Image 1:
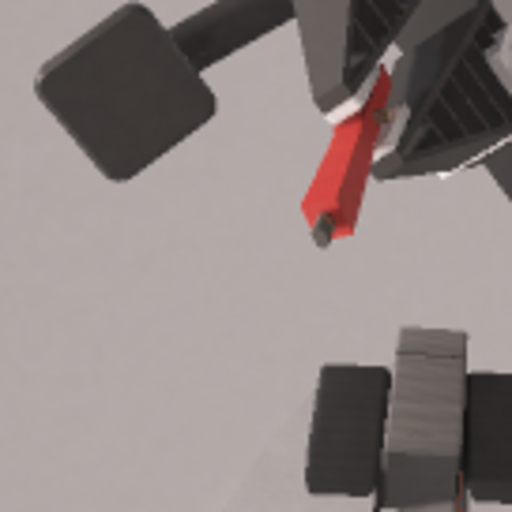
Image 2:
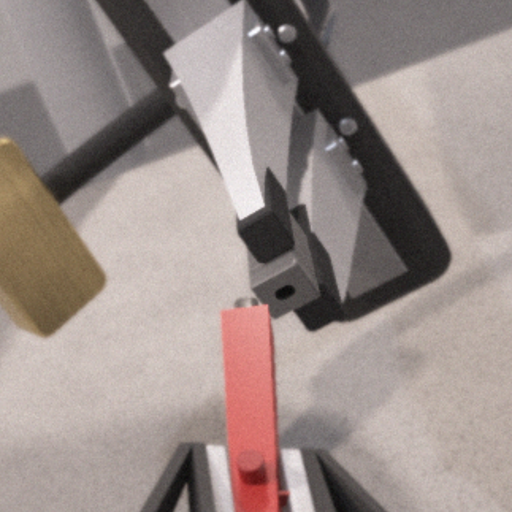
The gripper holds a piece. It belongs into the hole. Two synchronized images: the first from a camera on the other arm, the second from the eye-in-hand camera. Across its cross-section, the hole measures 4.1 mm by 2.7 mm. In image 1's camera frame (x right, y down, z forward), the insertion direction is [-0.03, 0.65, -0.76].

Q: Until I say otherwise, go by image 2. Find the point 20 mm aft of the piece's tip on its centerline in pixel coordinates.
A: (251,398)
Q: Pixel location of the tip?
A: (246,303)
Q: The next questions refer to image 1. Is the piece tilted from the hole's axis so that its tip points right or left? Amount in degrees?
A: 4 deg left
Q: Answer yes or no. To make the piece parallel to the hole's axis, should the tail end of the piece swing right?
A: no
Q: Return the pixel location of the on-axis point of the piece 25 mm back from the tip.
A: (350,153)
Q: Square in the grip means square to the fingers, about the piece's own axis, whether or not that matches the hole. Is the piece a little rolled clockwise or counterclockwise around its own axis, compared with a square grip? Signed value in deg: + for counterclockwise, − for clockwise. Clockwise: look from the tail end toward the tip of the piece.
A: 17
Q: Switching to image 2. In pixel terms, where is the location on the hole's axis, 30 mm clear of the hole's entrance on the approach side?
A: (301,393)
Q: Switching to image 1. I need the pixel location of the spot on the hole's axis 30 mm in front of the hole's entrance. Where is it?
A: (443,237)
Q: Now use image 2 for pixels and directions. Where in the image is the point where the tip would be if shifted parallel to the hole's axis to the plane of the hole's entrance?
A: (239,214)
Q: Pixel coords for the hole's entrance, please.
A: (285,292)
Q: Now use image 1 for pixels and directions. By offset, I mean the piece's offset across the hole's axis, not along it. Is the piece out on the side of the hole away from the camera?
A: Yes
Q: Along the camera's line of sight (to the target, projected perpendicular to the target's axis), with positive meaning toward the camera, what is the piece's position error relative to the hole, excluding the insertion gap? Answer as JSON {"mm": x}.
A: {"mm": -4}
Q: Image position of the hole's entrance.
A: (432,358)
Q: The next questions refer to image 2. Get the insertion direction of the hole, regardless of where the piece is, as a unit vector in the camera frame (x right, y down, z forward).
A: [0.11, -0.42, 0.90]
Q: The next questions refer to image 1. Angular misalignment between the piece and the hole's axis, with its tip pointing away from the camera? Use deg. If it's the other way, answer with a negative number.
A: 4
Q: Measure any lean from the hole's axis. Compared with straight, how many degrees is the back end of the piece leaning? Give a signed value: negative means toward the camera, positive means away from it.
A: -4°
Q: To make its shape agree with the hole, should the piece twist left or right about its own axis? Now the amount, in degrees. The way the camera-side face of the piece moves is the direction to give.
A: 23 deg right
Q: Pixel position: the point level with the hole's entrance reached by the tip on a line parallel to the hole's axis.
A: (291,358)
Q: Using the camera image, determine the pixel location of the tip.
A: (320,239)
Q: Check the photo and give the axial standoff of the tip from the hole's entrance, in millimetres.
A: 30
